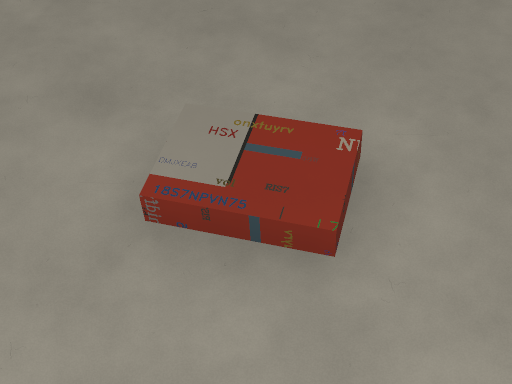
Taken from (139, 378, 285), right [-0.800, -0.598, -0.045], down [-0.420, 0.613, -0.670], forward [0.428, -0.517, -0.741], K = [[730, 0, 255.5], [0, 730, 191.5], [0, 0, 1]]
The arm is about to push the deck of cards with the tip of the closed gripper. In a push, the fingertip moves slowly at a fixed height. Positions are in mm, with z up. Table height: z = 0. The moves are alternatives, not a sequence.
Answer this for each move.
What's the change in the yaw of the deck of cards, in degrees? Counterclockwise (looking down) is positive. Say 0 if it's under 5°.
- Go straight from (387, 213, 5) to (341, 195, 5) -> 0
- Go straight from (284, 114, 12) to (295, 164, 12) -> -20
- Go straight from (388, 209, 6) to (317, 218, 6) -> 23
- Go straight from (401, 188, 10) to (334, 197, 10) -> 9
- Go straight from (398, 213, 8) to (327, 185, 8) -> 0
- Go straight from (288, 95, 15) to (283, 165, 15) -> -27
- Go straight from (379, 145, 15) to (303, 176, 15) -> 12
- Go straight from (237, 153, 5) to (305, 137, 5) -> 34
